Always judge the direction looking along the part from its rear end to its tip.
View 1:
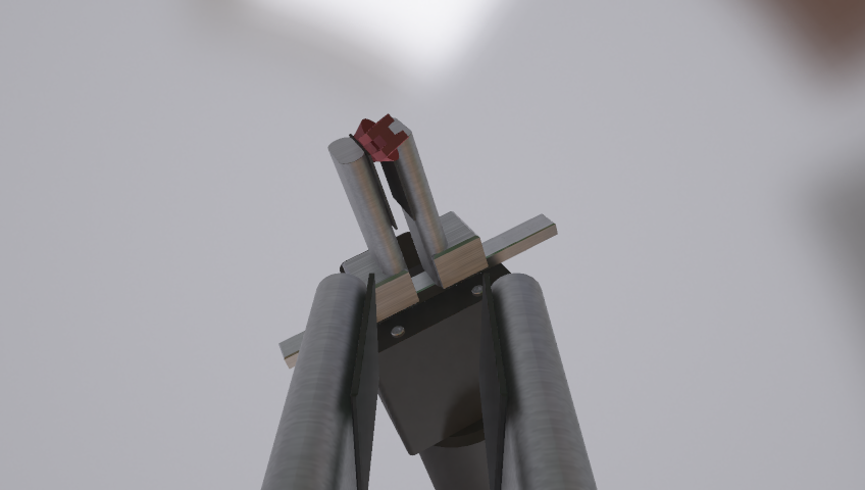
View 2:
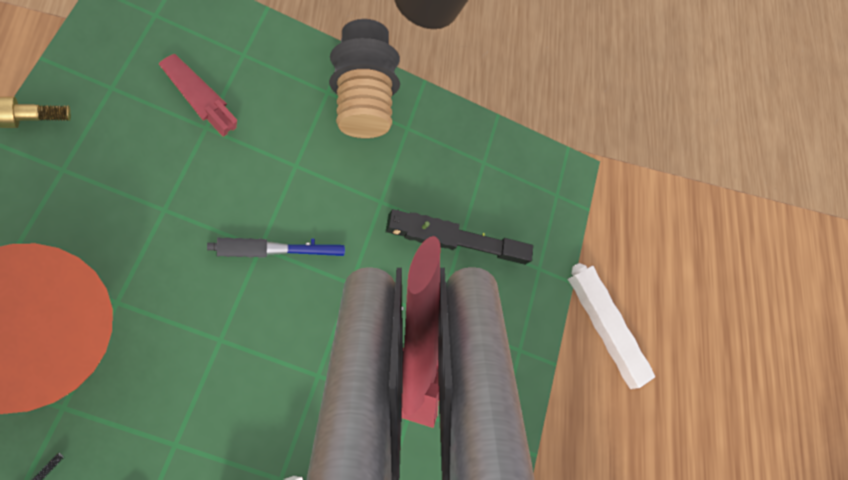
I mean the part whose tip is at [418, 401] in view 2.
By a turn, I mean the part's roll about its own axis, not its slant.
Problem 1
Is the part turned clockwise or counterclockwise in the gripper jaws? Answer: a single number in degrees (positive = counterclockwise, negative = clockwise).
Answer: -17.6
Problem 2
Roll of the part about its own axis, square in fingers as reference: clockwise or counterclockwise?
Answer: clockwise
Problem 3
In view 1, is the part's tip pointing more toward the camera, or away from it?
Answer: toward
